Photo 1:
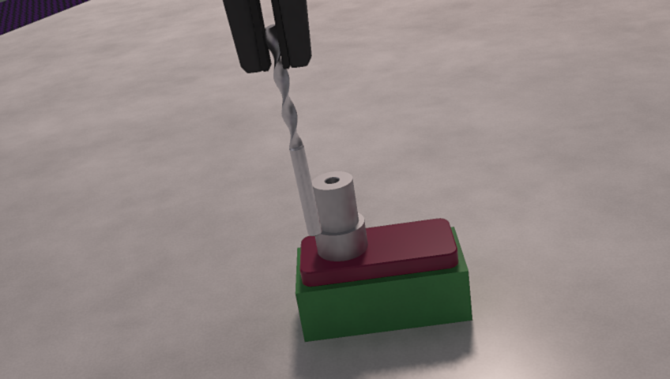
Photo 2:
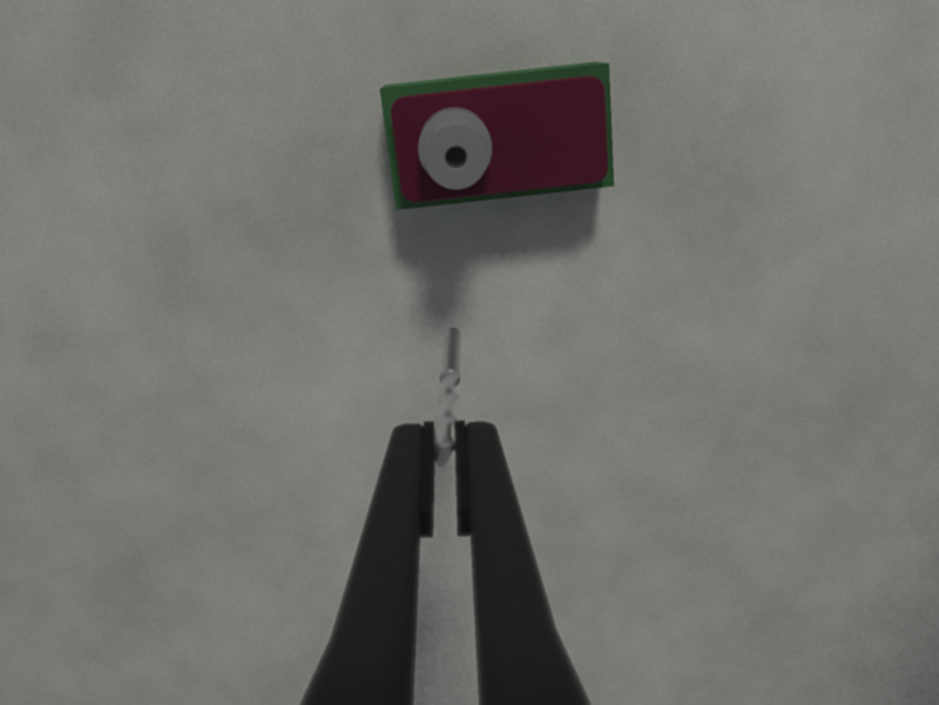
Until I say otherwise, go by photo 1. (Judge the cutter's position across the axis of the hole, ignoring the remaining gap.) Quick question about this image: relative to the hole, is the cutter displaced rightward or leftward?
It's displaced leftward.

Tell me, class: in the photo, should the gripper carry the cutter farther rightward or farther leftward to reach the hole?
It should carry it farther rightward.

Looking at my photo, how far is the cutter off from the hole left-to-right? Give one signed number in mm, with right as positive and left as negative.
-8.3 mm

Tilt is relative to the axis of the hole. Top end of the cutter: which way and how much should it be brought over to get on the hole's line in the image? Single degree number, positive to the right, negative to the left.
2°

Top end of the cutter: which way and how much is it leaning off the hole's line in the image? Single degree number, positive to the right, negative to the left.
-2°

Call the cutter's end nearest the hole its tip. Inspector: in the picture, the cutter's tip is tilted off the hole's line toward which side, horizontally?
Right

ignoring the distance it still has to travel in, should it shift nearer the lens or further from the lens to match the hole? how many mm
further from the lens, 42.5 mm

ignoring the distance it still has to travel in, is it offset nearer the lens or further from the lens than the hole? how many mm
nearer the lens, 42.5 mm

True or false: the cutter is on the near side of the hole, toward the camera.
True
